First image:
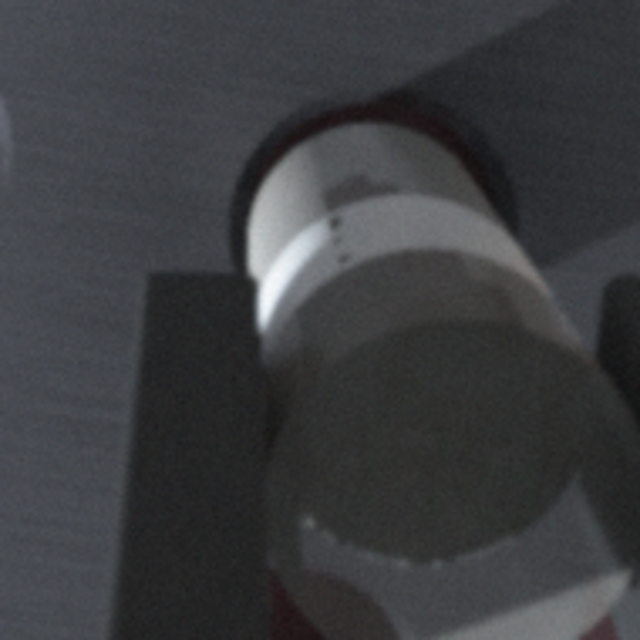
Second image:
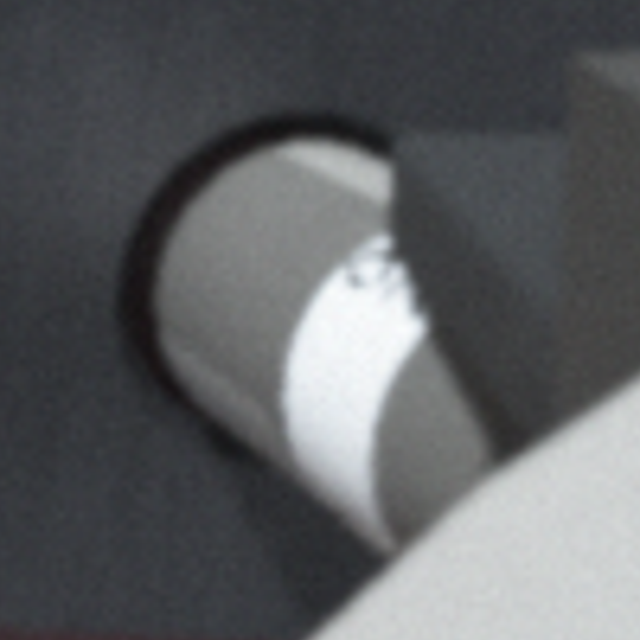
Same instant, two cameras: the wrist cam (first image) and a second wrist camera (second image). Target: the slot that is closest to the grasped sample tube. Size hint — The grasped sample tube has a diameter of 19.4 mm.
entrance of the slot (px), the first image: [373, 230]
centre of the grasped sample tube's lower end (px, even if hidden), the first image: [367, 236]
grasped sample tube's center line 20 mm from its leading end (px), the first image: [394, 318]
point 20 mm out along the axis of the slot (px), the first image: [400, 309]
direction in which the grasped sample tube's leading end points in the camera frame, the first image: [0.00, -0.19, 0.98]
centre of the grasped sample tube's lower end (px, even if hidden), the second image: [294, 287]
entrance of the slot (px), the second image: [290, 292]
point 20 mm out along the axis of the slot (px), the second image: [413, 370]
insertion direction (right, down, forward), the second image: [-0.23, -0.27, 0.94]
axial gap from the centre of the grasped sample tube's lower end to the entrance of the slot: 1.2 mm
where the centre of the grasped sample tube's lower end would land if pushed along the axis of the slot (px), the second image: [287, 283]
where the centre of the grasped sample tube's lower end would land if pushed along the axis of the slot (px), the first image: [365, 232]
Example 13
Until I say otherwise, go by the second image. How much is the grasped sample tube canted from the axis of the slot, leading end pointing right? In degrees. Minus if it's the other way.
0.0
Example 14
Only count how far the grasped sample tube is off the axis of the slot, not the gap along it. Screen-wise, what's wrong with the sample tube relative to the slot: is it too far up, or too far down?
It's too far up on the screen.
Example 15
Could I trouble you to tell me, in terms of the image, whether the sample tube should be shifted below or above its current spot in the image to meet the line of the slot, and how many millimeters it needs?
Below, 0.6 mm
